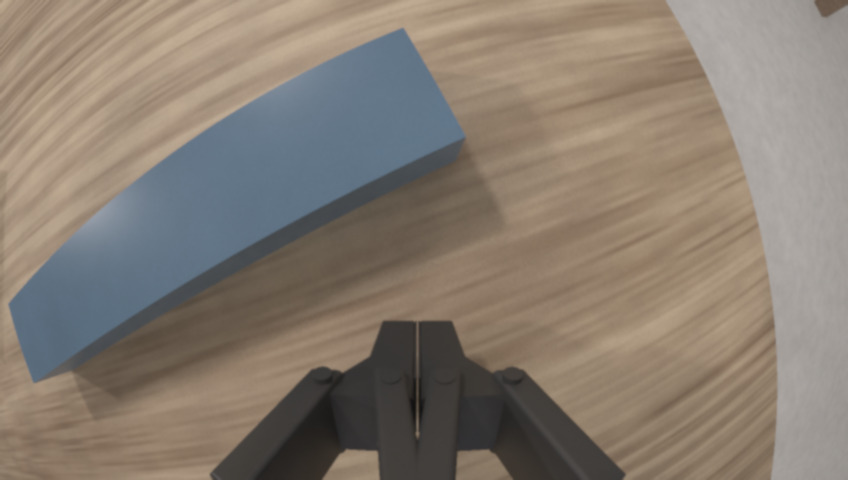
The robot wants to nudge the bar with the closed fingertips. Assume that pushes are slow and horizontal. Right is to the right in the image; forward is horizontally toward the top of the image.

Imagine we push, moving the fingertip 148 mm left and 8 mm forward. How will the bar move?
It slides, and turns clockwise by about 15° (seen from above).

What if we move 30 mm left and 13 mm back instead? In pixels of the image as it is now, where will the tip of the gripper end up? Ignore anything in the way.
(320, 388)

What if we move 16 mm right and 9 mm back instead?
(471, 375)

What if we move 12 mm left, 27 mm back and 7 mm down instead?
(380, 422)

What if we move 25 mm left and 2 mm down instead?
(336, 345)
